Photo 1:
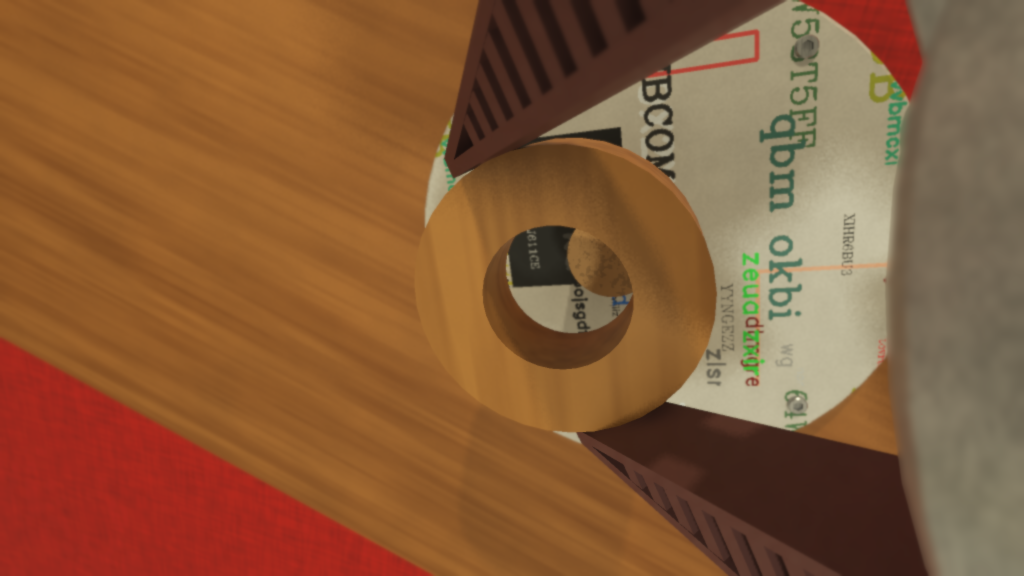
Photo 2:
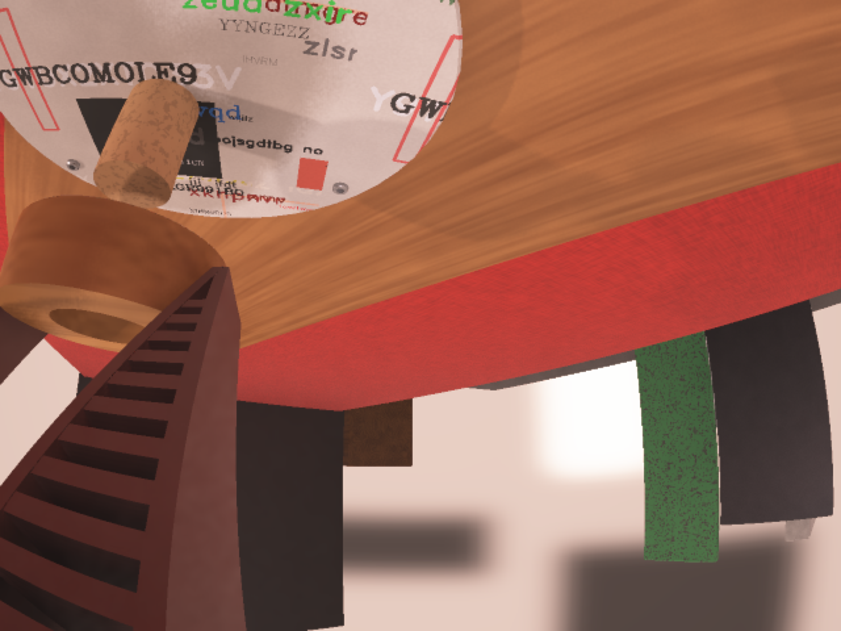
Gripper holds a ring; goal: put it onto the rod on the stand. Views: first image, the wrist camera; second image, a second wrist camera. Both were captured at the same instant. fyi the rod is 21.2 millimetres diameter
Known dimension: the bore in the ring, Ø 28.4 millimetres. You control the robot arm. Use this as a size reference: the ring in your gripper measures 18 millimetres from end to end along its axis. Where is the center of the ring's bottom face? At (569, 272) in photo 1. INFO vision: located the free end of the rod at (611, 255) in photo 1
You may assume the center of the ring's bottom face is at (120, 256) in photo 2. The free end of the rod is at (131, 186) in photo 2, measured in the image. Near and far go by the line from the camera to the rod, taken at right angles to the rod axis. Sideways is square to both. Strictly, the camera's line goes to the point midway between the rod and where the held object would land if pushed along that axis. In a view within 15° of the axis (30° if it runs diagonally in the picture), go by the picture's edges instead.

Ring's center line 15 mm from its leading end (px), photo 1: (558, 295)
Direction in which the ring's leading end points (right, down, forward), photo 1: [0.24, -0.31, 0.92]
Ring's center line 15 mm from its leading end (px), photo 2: (106, 316)
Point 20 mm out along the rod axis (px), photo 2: (108, 261)
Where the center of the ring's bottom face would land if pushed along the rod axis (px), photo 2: (136, 202)
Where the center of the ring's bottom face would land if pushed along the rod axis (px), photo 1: (578, 254)
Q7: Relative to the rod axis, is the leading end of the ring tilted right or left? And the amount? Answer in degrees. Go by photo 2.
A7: 0°
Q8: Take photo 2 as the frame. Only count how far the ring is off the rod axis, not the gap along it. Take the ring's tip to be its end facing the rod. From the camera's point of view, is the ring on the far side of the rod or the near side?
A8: The far side
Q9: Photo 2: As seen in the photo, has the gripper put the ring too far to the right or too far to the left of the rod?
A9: It has put it too far to the right.
